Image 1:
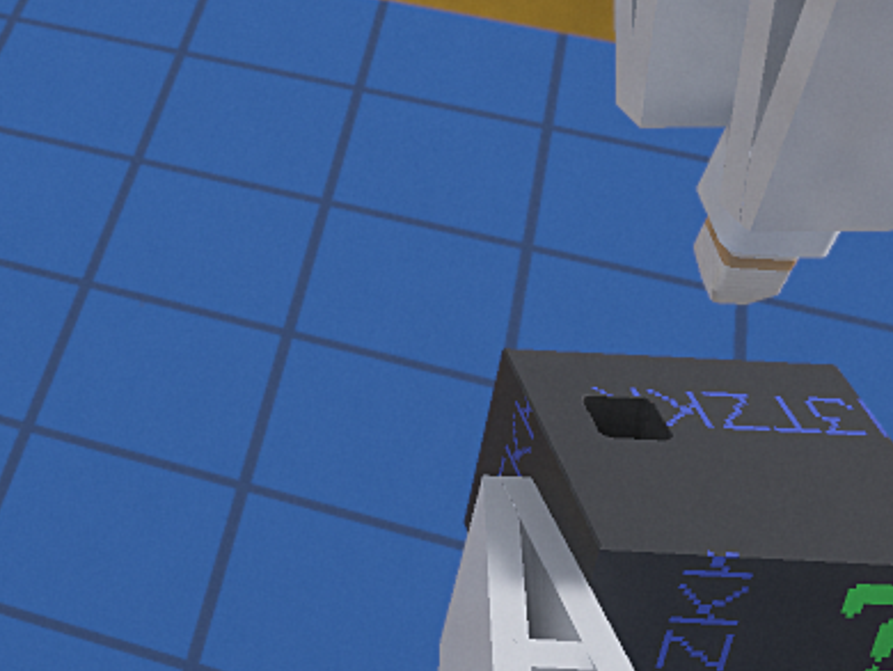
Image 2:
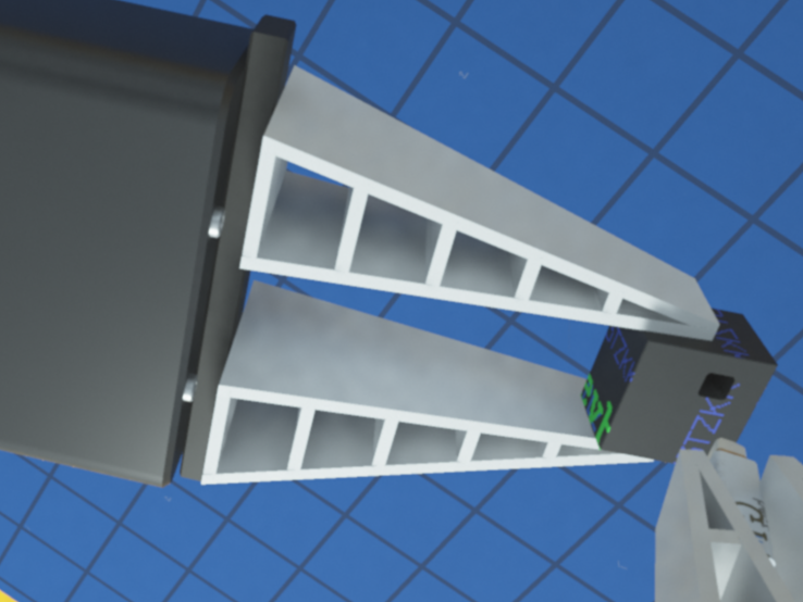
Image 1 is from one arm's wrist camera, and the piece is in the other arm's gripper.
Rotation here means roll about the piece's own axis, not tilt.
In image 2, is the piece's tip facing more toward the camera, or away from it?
Away
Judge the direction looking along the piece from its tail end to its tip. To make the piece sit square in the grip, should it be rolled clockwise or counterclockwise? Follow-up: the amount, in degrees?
Counterclockwise, 8.0°
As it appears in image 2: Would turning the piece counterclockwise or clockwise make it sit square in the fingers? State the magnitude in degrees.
Counterclockwise, 8.0°
